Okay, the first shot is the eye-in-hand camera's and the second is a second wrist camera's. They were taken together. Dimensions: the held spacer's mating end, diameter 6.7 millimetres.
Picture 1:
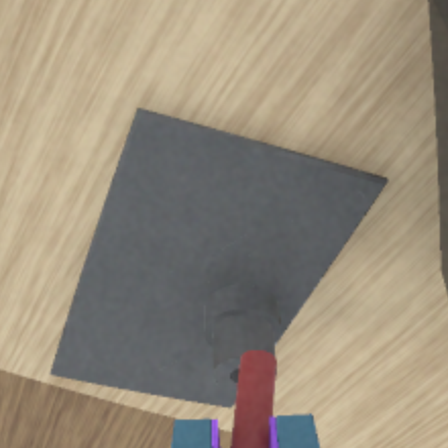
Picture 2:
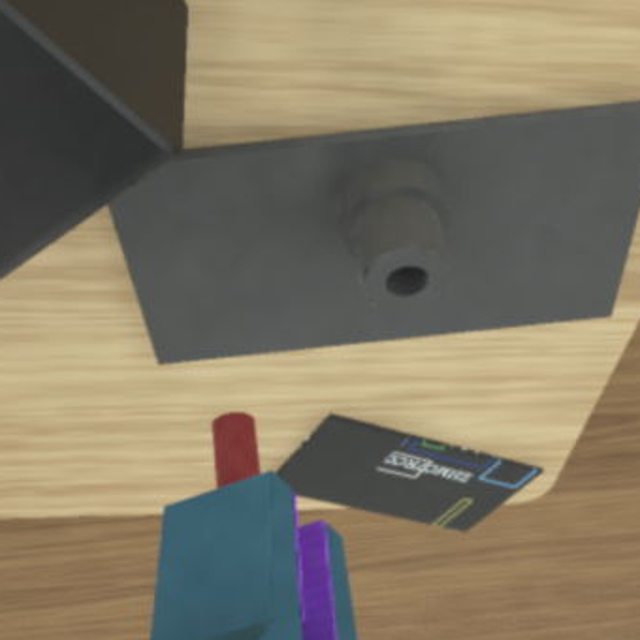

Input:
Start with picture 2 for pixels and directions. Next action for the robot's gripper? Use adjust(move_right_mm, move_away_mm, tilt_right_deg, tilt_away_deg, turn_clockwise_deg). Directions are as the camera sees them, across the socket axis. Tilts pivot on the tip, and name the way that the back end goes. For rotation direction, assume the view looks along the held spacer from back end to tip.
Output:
adjust(29.9, -9.1, -3, -7, 0)
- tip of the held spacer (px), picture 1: (258, 360)
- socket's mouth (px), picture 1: (245, 376)
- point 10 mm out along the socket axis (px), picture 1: (246, 413)
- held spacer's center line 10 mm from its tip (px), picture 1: (254, 406)
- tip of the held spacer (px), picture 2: (233, 422)
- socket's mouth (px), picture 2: (407, 281)
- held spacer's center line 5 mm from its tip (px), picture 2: (236, 452)
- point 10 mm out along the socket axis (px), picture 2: (417, 328)
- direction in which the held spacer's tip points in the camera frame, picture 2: [-0.13, -0.77, 0.62]
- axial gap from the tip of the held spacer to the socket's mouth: 17 mm
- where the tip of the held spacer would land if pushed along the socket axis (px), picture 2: (231, 338)
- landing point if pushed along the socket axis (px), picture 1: (254, 289)
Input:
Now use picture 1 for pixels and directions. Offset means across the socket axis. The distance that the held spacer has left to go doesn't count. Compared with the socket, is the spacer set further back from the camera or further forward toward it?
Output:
Further forward
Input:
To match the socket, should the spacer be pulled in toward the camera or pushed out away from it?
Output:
Pushed out
